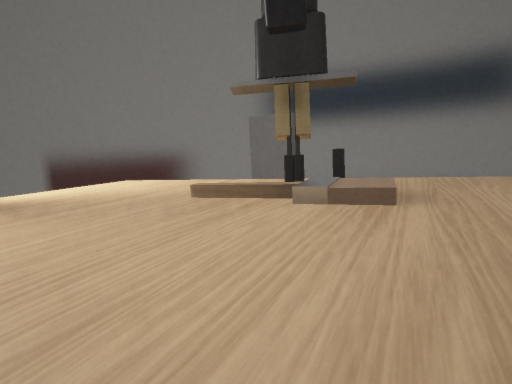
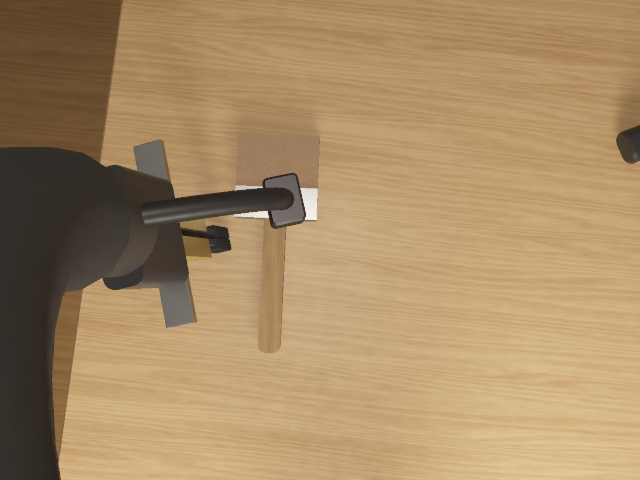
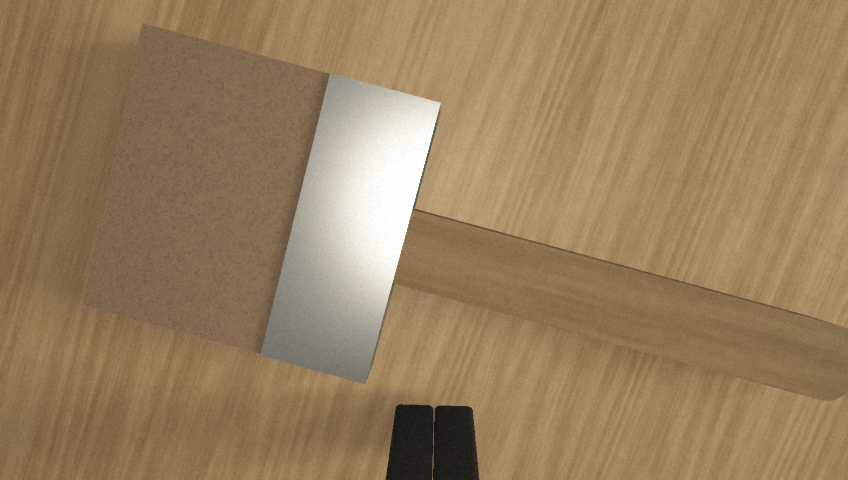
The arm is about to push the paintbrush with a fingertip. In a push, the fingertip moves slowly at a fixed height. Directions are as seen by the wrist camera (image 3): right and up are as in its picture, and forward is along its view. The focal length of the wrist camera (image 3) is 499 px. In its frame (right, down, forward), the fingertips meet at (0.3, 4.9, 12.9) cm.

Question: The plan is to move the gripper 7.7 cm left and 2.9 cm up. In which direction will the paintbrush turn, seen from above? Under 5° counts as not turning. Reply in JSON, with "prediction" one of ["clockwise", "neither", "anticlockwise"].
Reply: {"prediction": "neither"}

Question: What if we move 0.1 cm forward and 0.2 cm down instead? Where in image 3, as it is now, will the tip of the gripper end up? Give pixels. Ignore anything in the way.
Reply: (433, 435)

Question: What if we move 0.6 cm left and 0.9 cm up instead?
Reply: (411, 392)
